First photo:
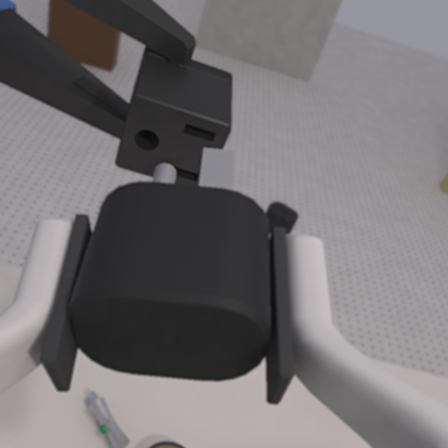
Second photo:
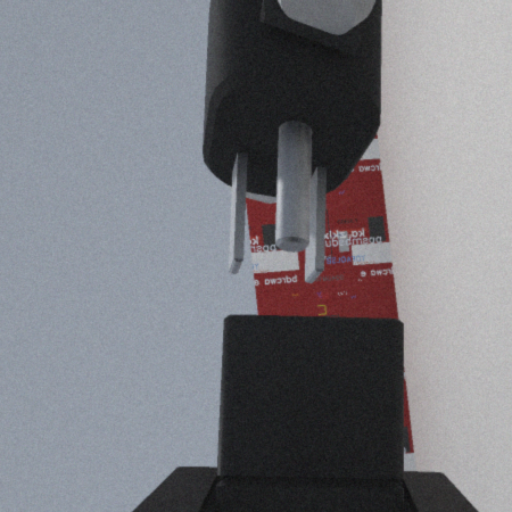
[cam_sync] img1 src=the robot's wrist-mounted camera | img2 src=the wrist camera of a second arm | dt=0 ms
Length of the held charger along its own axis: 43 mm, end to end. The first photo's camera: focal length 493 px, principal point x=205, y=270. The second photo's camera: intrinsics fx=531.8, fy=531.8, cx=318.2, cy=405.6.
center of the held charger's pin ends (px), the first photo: x=192, y=173
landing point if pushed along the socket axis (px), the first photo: x=196, y=137
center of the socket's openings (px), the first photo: x=170, y=147
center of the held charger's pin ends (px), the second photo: x=282, y=261
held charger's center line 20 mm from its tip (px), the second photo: x=286, y=135
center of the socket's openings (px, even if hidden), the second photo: x=313, y=340
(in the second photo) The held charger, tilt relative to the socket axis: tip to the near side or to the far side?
far side
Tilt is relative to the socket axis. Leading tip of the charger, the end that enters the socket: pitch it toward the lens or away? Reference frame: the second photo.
Toward the lens
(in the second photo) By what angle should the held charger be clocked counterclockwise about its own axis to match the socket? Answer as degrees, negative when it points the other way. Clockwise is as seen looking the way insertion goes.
-15.6
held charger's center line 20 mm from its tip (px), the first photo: x=183, y=239
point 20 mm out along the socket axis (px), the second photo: x=316, y=203
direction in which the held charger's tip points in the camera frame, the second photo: [-0.02, 0.99, -0.10]
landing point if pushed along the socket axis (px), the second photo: x=280, y=348
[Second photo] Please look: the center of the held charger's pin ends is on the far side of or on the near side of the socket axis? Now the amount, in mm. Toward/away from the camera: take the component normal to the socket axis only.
far side, 5 mm
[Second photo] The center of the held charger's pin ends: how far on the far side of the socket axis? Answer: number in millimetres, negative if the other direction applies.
5
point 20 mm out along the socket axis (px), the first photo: x=162, y=204
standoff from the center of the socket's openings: 13 mm
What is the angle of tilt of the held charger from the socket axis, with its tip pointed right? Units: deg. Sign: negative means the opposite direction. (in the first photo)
1.5
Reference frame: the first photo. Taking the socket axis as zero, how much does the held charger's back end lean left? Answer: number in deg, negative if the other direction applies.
1.5
